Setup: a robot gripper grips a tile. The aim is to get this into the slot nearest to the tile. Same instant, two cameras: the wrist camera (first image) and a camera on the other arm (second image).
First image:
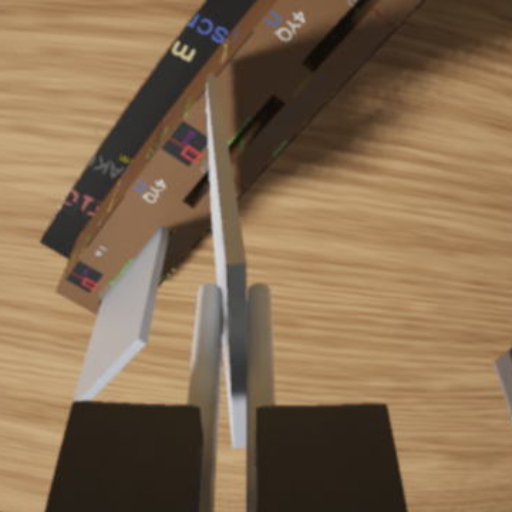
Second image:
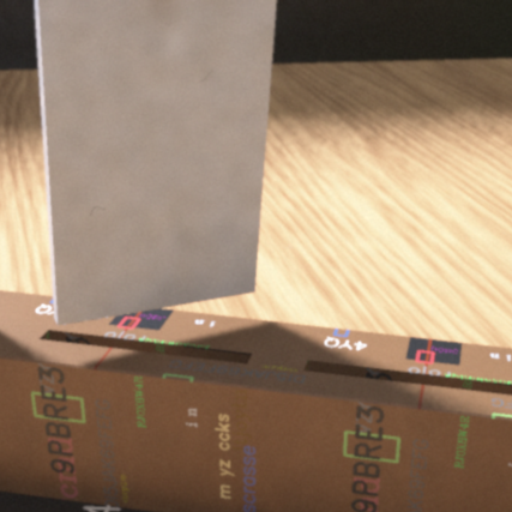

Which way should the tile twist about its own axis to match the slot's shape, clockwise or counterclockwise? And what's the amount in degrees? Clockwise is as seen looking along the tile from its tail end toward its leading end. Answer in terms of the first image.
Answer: Clockwise, 38°

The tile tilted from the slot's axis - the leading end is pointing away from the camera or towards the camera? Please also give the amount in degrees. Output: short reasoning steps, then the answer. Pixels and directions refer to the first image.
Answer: If it were straight, the tile would be seen about 27° from end-on
It's seen about 25° from end-on
Its tail end leans 27 - 25 = 2° towards the camera, so its leading end points away from the camera
Answer: Away, 2°

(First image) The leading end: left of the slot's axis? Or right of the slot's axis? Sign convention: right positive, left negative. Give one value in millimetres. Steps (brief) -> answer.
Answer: Leading end at (213, 149), slot at (230, 154)
Gap along the axis ≈ 5.4 mm
Pushed straight in, it lands at (214, 139)
Its miss has a component of 17.3 px left
Scale that way ≈ 4.07 px/mm
Offset = 17.3 / 4.07 = 4.3 mm
Answer: -4.3

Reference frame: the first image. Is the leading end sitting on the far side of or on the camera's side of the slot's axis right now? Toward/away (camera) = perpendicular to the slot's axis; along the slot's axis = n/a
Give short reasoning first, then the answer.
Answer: The first image: leading end at (213, 149), slot at (230, 154)
The second image: leading end at (159, 305), slot at (145, 346)
Let g be the gap along the axis, d the offset away from the first image's camera, and s the offset to the right in the first image
s ≈ -4.2 mm
In the first image it looks -1.0 mm out along the axis: 0.45 g + 0.89 d + 0.03 s = -1.0
In the second image it looks 7.1 mm out along the axis: 0.88 g - 0.09 d - 0.47 s = 7.1
Solving: g = 5.4 mm, d = -3.7 mm
Answer: Camera's side

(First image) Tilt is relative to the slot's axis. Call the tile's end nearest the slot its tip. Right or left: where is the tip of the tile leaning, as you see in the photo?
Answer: left

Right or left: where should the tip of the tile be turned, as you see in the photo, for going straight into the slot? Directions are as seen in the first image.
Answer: right
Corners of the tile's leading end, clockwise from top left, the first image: (205, 76), (216, 75), (220, 214), (211, 214)
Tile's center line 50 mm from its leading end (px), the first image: (228, 286)
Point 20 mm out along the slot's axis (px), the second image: (138, 240)
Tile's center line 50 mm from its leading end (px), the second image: (162, 21)
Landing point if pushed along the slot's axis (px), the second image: (161, 332)
